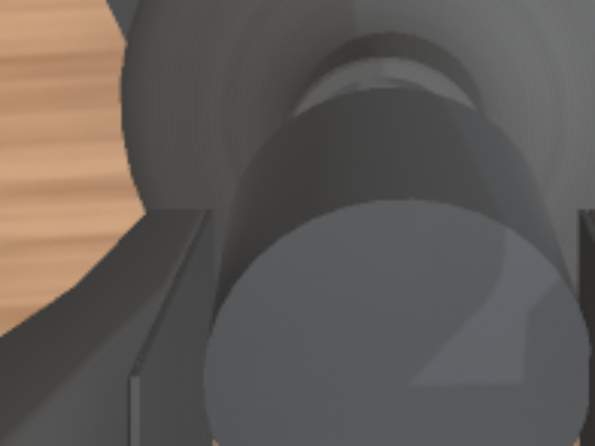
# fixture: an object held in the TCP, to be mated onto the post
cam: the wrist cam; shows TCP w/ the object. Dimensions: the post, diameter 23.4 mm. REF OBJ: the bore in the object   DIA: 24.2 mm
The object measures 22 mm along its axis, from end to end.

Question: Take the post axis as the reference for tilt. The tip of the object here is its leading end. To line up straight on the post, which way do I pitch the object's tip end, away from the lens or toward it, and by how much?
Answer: Away from the lens, 9°

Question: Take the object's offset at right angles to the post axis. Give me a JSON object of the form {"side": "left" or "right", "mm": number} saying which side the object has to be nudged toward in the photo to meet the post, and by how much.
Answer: {"side": "left", "mm": 1.5}

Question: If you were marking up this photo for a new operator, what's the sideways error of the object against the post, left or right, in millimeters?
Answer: Right, 1.5 mm

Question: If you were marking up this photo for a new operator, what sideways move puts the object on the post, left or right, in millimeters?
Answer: Left, 1.5 mm

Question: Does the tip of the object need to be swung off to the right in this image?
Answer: Yes.

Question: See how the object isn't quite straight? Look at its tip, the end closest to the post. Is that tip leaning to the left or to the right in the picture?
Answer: Left
